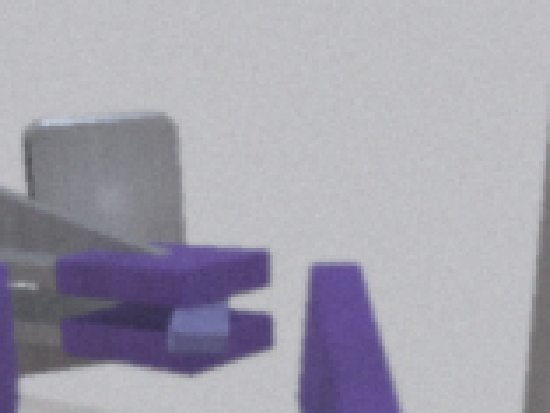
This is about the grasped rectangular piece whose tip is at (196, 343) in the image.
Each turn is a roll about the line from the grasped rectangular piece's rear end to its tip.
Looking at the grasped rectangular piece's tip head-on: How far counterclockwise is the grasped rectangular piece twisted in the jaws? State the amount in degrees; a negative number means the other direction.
-6
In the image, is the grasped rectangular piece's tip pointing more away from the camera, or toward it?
toward
